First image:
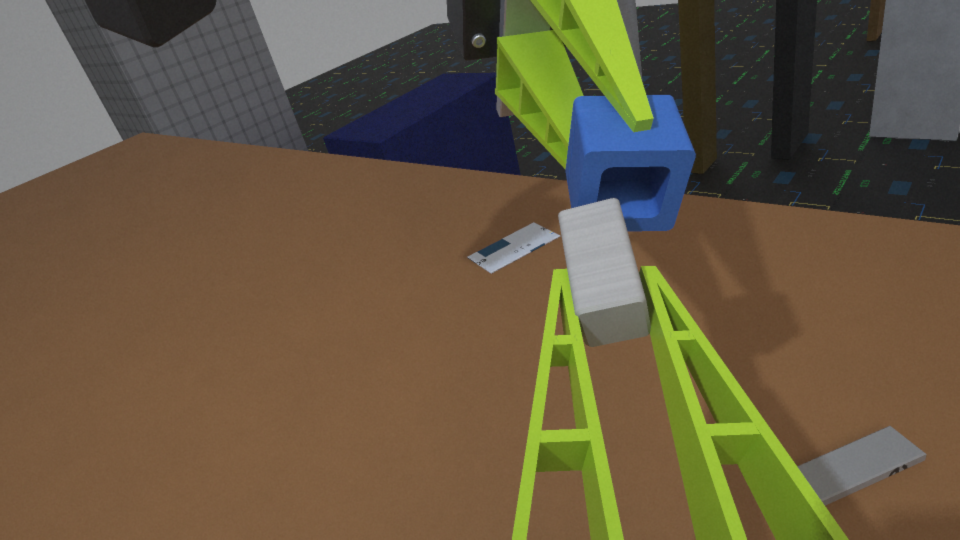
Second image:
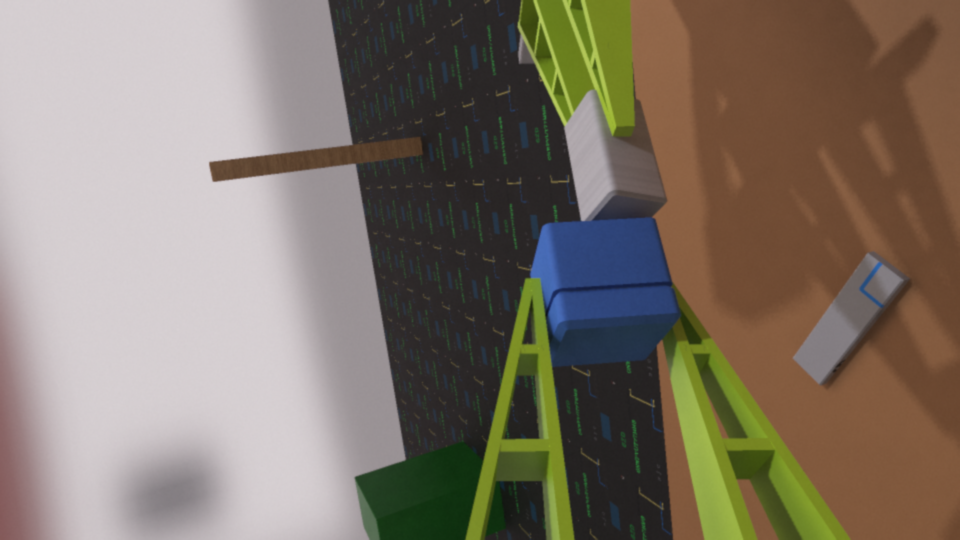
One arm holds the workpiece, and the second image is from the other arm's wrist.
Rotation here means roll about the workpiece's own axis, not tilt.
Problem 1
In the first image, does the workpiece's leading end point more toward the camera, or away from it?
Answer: away

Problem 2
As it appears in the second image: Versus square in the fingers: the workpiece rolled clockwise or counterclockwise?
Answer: clockwise
